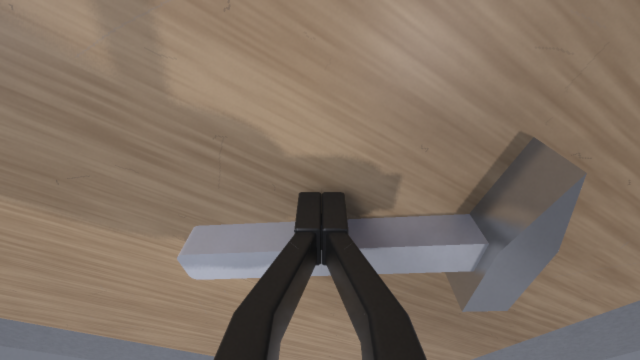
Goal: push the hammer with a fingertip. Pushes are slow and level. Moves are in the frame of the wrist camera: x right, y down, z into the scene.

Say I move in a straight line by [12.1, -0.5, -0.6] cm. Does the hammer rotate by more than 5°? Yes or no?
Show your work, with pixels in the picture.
The push goes from [321, 210] to [591, 200].
In the picture, it goes mostly right.
The center of mass is at [481, 250]. Projected to the push's height, it's at [475, 241].
The push's line passes above the center of mass.
Pushing right, above the center of mass, turns it clockwise.
Answer: Yes
